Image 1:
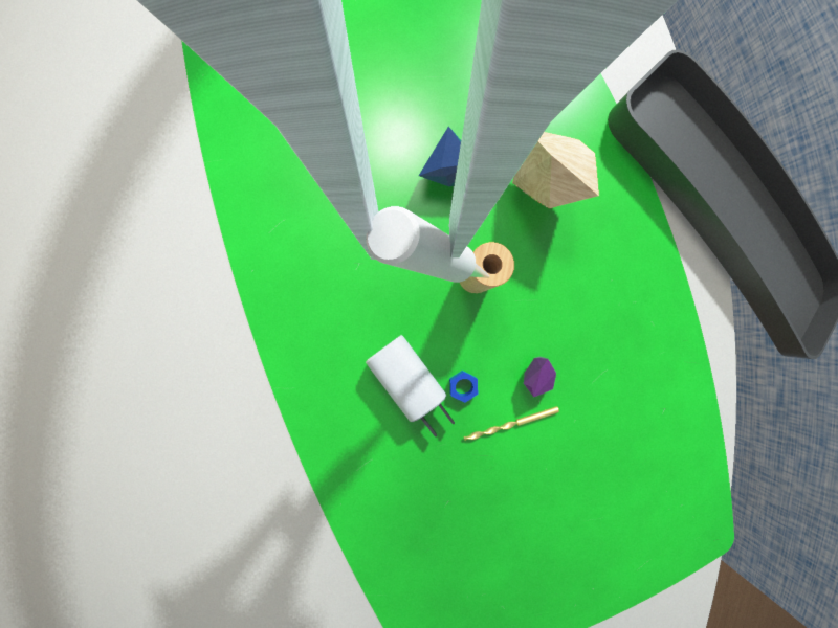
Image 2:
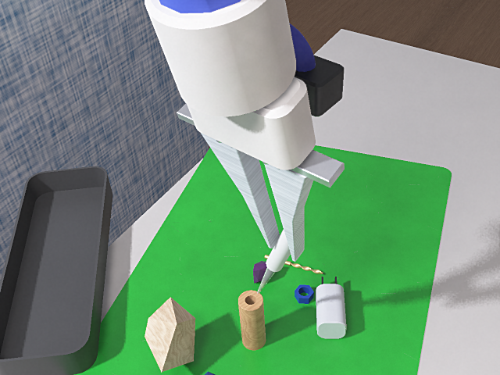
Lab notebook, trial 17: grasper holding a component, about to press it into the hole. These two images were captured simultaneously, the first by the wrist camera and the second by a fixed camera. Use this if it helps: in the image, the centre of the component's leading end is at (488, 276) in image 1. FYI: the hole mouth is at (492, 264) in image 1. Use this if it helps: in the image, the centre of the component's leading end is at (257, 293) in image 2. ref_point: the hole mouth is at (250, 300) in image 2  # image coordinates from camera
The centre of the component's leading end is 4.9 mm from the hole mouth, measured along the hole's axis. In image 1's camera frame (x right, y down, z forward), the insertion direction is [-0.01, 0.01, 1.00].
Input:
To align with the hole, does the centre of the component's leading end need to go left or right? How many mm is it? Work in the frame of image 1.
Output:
Right, 3 mm

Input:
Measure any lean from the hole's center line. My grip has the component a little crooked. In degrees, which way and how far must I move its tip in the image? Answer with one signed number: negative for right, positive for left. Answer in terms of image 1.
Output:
21°

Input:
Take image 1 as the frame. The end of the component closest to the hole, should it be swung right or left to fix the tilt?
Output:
It should be swung left.

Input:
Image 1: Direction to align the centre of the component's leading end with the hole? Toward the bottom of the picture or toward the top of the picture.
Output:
Up
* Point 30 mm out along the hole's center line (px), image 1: (505, 255)
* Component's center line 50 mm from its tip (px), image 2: (273, 266)
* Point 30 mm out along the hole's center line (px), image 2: (248, 277)
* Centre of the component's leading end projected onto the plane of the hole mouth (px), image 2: (258, 296)
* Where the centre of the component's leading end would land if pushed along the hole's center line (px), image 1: (486, 277)
